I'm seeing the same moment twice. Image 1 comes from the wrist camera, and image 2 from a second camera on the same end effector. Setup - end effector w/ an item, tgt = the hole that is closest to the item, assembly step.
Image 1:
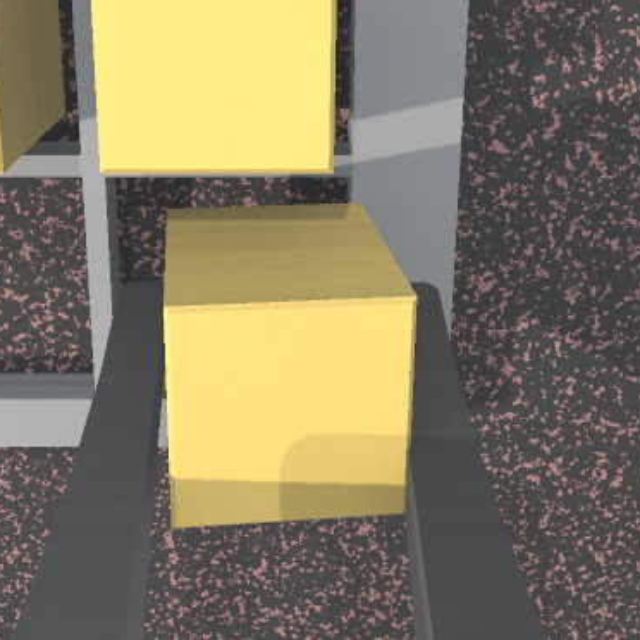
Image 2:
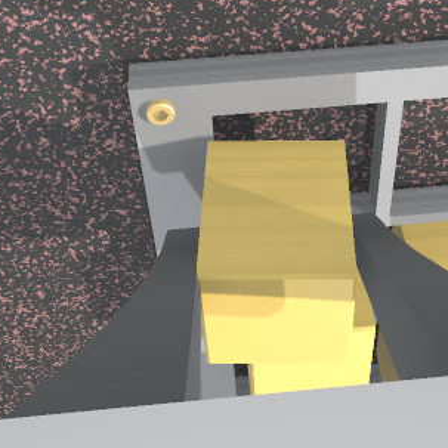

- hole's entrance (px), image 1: (230, 291)
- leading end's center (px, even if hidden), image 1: (264, 294)
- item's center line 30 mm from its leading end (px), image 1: (288, 401)
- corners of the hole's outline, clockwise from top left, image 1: (104, 177), (351, 177), (346, 399), (116, 399)
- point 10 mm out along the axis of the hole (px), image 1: (226, 321)
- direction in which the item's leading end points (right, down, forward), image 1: [-0.10, -0.28, 0.96]
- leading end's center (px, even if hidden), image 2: (276, 185)
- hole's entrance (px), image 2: (299, 170)
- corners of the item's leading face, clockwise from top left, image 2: (211, 141), (341, 140), (336, 225), (218, 226)
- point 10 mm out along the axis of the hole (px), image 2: (305, 206)
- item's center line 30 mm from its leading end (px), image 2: (277, 307)
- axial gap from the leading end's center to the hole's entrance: 3 mm
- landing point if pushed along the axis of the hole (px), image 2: (275, 175)
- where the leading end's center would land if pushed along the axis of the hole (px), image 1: (265, 286)
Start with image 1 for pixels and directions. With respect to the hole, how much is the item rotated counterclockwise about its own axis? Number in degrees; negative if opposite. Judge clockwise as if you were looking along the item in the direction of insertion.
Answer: 0
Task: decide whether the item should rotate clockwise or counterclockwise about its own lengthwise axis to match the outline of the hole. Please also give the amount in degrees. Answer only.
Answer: 0 degrees
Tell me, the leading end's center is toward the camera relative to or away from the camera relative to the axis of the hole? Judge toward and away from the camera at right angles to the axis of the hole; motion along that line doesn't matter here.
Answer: toward
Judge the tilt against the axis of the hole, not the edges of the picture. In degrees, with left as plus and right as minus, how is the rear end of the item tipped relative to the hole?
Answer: -6°
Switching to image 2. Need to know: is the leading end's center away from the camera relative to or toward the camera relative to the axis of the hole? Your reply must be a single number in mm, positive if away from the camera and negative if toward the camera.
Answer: 0
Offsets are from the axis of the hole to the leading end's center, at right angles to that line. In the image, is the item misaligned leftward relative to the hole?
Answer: Yes
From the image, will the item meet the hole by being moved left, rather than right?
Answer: No
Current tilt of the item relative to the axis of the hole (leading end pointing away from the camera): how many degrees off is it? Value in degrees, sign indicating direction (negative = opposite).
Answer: +1
